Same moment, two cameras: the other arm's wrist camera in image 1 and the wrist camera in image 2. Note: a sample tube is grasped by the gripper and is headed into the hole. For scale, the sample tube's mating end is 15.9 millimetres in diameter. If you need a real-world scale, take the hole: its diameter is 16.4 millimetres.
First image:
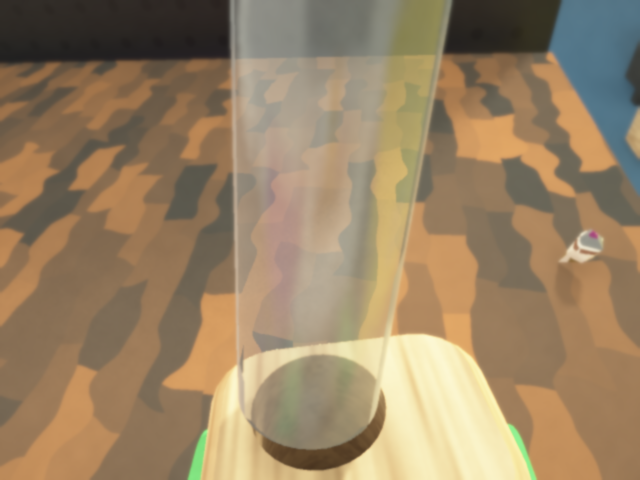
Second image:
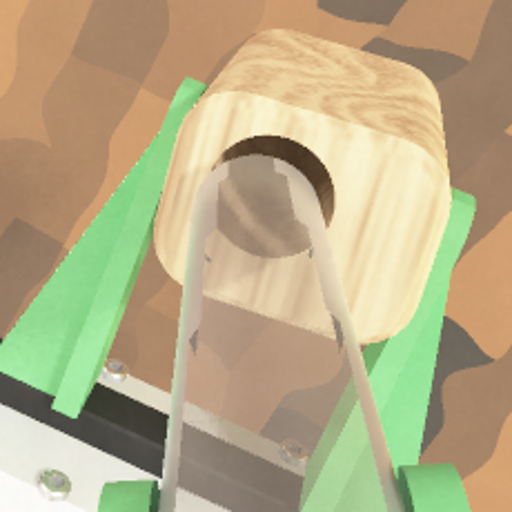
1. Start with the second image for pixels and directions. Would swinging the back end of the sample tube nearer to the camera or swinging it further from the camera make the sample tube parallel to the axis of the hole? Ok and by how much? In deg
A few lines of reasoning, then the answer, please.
Tip at [255, 214]
50 mm back along its center line: [273, 433]
If it were straight, that would be at [161, 445]
The difference has a component of 50.9 px nearer to the camera
At about 11.5 px/mm, that's 50.9 / 11.5 = 4.4 mm
Its back end leans asin(4.4 / 50) = 5° that way, so its tip points further from the camera
=> 5 degrees further
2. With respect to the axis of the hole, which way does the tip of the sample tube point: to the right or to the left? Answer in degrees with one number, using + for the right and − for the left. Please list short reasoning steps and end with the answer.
Tip at [255, 214]
50 mm back along its center line: [273, 433]
If it were straight, that would be at [161, 445]
The difference has a component of 99.5 px to the right
At about 13.41 px/mm, that's 99.5 / 13.41 = 7.4 mm
Its back end leans asin(7.4 / 50) = 9° that way, so its tip points to the left
=> -9
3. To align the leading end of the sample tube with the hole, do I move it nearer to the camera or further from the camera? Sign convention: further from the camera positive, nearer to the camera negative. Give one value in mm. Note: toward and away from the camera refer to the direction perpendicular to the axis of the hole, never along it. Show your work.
The second image: tip at [255, 214], hole at [270, 197]
The first image: tip at [307, 394], hole at [318, 405]
Let g be the gap along the axis, d the offset away from the second image's camera, and s the offset to the right in the second image
s ≈ -0.9 mm
In the second image it looks 2.7 mm out along the axis: 0.36 g + 0.93 d + 0.01 s = 2.7
In the first image it looks 1.3 mm out along the axis: 0.61 g - 0.79 d - 0.09 s = 1.3
Solving: g = 3.8 mm, d = 1.4 mm
=> -1.4
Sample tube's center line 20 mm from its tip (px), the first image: [320, 240]
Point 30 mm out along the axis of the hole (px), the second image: [230, 299]
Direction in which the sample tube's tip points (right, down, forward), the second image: [0.05, -0.18, 0.98]
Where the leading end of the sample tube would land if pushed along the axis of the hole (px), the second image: [259, 204]
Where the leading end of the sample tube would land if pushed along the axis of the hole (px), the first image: [310, 415]
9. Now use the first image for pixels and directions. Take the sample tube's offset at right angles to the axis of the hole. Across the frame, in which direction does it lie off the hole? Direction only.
left
